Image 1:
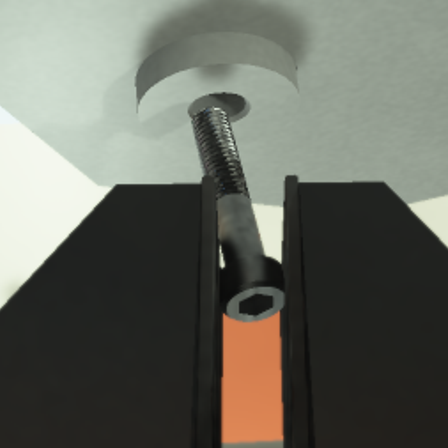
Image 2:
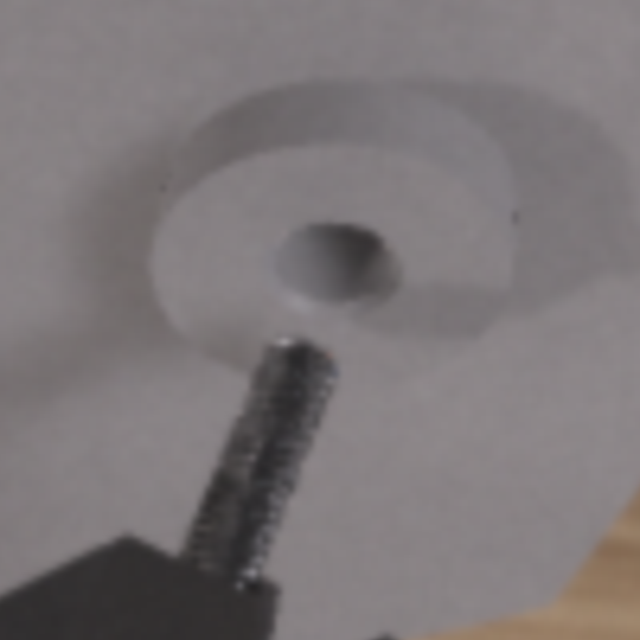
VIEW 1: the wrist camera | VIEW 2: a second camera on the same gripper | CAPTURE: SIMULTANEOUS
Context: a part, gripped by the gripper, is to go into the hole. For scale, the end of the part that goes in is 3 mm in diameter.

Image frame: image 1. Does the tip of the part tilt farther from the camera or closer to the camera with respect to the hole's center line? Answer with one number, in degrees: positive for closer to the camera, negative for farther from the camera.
-15
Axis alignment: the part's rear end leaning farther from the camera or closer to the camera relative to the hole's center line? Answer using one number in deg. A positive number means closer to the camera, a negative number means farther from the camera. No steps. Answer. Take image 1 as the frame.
15
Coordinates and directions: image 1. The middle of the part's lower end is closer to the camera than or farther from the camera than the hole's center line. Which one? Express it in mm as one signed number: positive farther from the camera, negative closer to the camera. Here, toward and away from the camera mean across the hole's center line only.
-2.0
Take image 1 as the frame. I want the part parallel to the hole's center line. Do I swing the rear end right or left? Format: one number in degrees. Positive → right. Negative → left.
-6
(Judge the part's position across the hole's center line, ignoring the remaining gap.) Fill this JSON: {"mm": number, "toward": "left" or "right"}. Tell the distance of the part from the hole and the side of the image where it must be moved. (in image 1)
{"mm": 0.8, "toward": "right"}
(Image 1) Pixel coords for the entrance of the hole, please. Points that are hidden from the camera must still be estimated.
(219, 109)
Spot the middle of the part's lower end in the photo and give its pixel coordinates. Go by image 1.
(209, 119)
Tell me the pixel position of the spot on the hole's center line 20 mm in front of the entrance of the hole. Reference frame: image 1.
(242, 348)
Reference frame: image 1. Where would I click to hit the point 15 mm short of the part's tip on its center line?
(248, 273)
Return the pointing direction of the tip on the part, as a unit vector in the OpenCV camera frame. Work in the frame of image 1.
[-0.20, -0.78, 0.60]
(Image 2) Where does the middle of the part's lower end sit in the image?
(303, 359)
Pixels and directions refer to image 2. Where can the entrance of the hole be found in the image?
(332, 270)
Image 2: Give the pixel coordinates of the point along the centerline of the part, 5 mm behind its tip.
(248, 493)
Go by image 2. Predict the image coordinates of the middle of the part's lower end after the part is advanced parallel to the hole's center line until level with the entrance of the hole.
(311, 309)
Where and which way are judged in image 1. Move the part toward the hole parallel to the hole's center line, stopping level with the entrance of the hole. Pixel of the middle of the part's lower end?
(207, 97)
